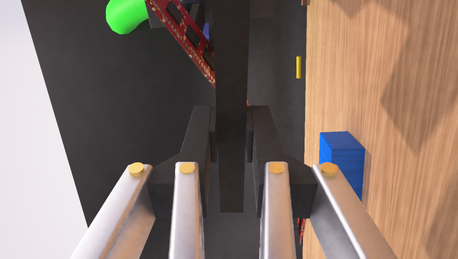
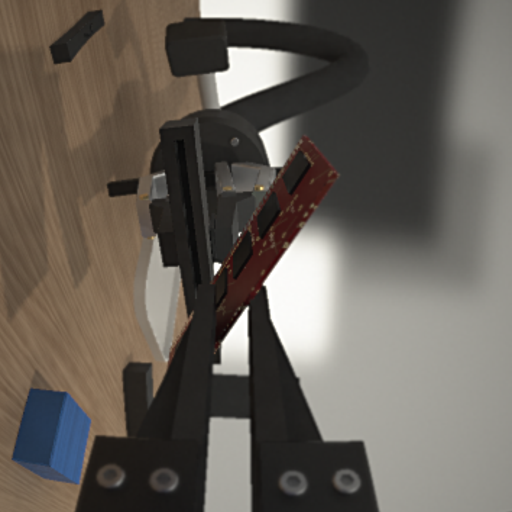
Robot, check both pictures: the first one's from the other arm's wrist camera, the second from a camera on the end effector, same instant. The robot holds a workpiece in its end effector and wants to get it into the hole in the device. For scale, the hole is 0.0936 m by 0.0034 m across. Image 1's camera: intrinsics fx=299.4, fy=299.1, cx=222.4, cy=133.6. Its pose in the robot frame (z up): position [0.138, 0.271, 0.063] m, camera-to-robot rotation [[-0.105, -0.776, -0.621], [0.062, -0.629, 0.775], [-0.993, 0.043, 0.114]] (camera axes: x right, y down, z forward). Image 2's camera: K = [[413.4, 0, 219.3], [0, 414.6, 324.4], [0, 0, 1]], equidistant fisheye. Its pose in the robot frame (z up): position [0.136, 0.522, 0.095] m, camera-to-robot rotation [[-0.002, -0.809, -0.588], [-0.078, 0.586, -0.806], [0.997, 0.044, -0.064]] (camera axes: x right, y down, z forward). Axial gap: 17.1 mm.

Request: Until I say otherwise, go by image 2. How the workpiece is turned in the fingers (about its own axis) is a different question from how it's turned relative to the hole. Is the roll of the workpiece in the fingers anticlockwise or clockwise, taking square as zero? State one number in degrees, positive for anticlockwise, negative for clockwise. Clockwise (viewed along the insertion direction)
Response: -28
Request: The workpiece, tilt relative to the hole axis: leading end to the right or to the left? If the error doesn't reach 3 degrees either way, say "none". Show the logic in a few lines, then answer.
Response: Leading end at x=229, y=255
30 mm back along its center line: x=229, y=307
If it were straight, that would be at x=227, y=307
The difference has a component of 1.2 px to the right
At about 3.73 px/mm, that's 1.2 / 3.73 = 0.3 mm
Its rear end leans asin(0.3 / 30) = 1° that way, so its leading end points to the left
Answer: none
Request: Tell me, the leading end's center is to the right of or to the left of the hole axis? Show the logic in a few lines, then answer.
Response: Leading end at x=229, y=255, hole at x=194, y=261
Gap along the axis ≈ 17.1 mm
Pushed straight in, it lands at x=230, y=233
Its miss has a component of 32.2 px to the right
Scale that way ≈ 2.69 px/mm
Offset = 32.2 / 2.69 = 12.0 mm
Answer: Right
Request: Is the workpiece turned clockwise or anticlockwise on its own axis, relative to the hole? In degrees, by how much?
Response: 33 degrees clockwise
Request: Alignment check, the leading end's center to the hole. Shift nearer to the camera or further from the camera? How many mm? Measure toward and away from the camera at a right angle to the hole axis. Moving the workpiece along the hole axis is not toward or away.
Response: 13.2 mm further
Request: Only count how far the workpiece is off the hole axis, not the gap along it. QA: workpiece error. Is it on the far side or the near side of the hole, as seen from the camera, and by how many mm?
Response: Near side, 13.2 mm
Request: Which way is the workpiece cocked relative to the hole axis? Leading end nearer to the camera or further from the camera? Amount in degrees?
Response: 0 degrees
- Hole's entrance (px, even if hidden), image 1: x=230, y=105
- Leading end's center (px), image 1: x=200, y=67
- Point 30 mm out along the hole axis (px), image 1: x=230, y=75
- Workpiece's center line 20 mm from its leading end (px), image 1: x=202, y=51
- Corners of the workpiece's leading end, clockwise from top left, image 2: x=299, y=140, x=303, y=143, x=176, y=345, x=172, y=343
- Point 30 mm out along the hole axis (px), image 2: x=186, y=306
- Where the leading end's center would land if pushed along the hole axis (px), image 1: x=197, y=85
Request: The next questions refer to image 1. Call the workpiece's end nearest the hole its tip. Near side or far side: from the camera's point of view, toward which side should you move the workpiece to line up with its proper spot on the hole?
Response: Far side
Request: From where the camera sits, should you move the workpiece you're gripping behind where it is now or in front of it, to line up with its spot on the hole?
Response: Behind
